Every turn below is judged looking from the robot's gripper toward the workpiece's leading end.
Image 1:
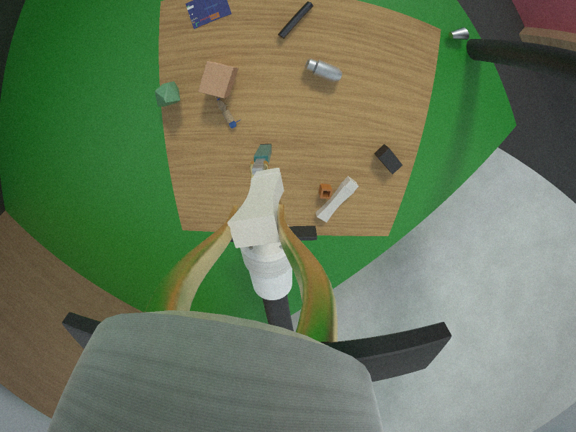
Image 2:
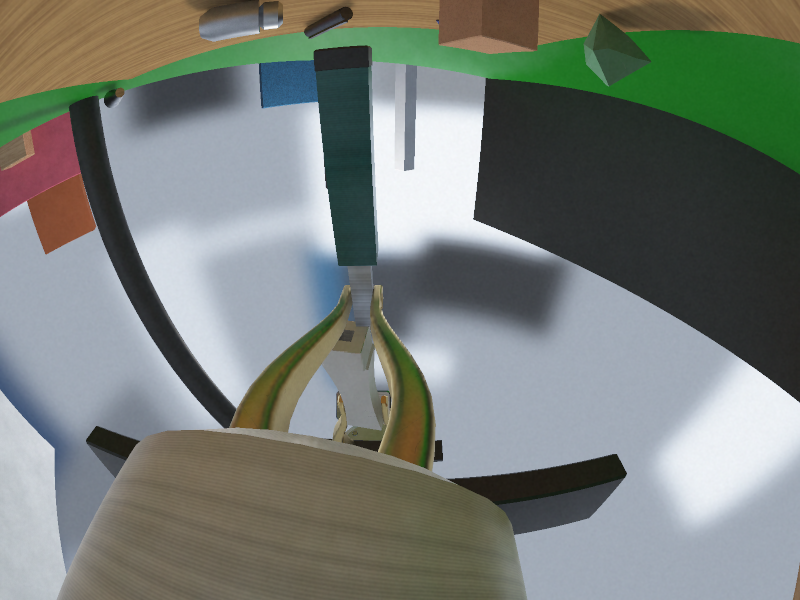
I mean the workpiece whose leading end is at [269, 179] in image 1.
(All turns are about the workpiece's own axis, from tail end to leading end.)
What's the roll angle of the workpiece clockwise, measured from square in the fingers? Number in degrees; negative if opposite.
-9

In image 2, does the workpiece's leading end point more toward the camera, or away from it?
Toward

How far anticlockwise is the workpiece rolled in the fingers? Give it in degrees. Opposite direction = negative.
9
